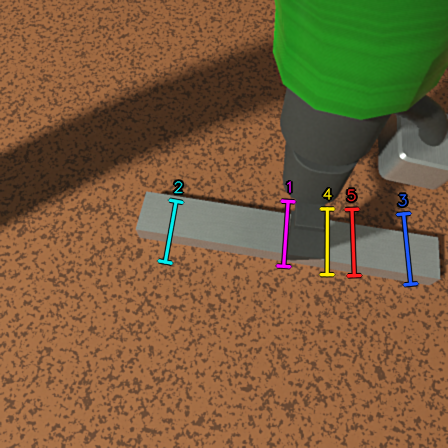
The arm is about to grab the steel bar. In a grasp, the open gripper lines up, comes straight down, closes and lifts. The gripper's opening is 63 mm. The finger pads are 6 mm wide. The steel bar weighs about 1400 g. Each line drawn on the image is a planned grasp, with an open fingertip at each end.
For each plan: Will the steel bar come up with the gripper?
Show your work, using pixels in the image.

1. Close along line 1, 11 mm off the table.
Open fingertips: (283, 266) and (288, 201)
Way in: clear.
The fingers overlap it by 8 mm from their tips.
Width at the pads: 37 mm
Once gripped, the pads press on it head-on.
Weight: about 1400 g
Center of mass: (285, 237), 2 mm horizontally from the middle of where it's gripped
The pads can hold that.
Answer: Yes.
